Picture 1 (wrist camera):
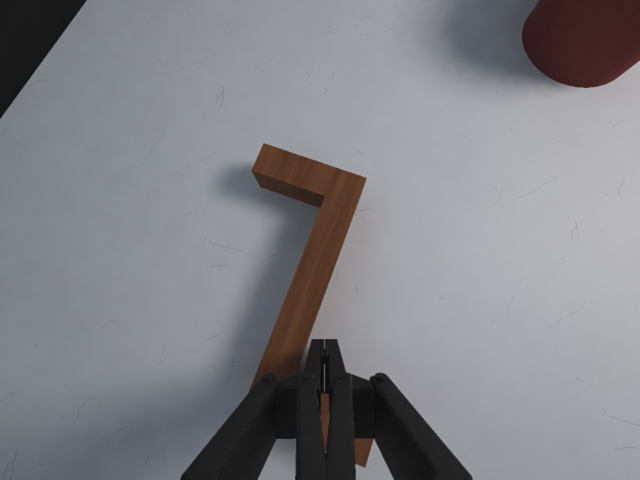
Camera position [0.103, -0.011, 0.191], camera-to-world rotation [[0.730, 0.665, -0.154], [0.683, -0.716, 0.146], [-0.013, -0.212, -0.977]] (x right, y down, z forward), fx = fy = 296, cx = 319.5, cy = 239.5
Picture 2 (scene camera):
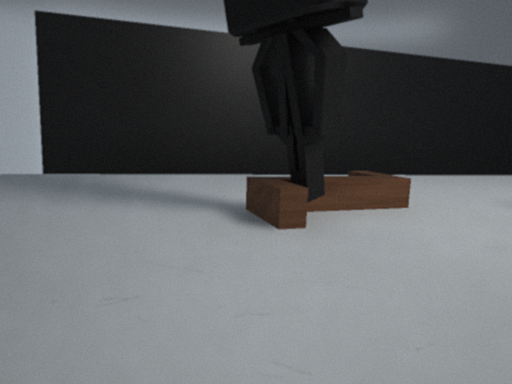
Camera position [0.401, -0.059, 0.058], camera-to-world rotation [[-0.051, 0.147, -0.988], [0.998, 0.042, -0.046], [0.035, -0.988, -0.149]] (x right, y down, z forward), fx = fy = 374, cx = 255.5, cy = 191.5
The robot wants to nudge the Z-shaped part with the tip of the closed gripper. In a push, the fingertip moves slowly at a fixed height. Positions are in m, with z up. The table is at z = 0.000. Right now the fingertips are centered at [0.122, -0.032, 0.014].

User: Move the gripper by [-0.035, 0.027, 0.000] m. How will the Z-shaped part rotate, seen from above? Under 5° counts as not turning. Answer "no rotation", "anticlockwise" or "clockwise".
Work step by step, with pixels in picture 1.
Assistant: The push goes from [324, 355] to [312, 277].
In picture 1, it goes mostly up.
The center of mass is at [309, 287].
The push's line passes through the center of mass.
Pushing up, through the center of mass, slides it with almost no turn.
Answer: no rotation
